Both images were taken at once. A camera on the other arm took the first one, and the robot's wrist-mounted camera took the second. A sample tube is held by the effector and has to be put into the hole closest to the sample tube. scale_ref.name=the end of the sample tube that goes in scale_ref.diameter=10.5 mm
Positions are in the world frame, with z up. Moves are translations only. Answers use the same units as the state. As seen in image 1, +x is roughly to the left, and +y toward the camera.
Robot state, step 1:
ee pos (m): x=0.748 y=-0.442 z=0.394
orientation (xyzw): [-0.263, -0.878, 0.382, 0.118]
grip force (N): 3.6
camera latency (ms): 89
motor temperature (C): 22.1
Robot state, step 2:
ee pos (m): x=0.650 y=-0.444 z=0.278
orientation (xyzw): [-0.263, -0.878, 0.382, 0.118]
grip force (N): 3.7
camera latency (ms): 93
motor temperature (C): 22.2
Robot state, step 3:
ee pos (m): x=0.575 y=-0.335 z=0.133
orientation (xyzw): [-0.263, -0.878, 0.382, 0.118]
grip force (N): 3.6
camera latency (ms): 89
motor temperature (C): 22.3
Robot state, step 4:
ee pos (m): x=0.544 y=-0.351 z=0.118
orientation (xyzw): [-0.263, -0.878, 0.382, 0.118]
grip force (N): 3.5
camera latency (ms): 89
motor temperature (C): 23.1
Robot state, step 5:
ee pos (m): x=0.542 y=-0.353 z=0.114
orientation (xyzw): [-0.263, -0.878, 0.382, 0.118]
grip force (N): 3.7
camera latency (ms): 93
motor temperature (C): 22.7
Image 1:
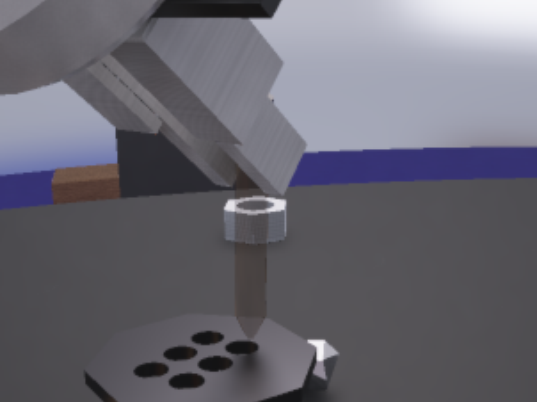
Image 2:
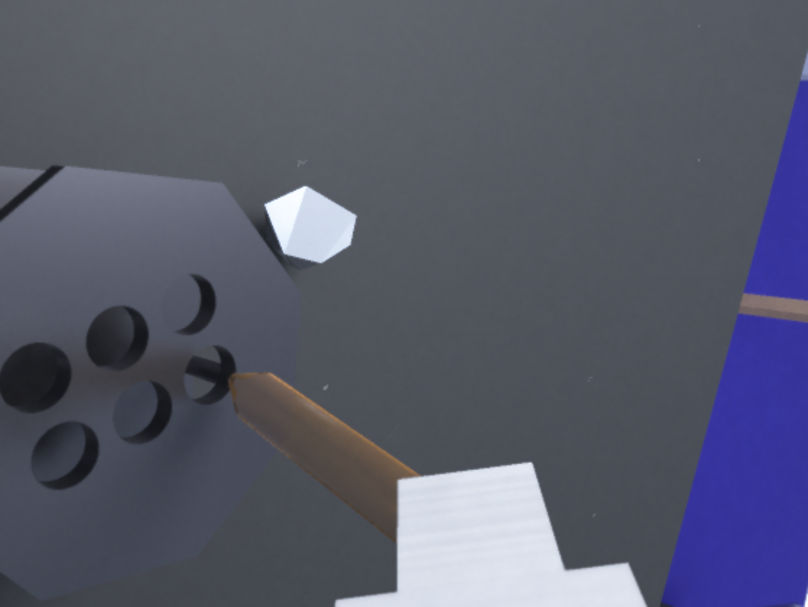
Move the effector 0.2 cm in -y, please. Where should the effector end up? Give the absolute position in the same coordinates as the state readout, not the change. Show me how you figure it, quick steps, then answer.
Now at x=0.542 y=-0.353 z=0.114
Move by x=0.000 y=-0.002 z=0.000
x: 0.542 + 0.000 = 0.542
y: -0.353 - 0.002 = -0.355
z: 0.114 + 0.000 = 0.114
Answer: x=0.542 y=-0.355 z=0.114
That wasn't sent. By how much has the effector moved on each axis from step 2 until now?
x=-0.108 y=0.091 z=-0.164
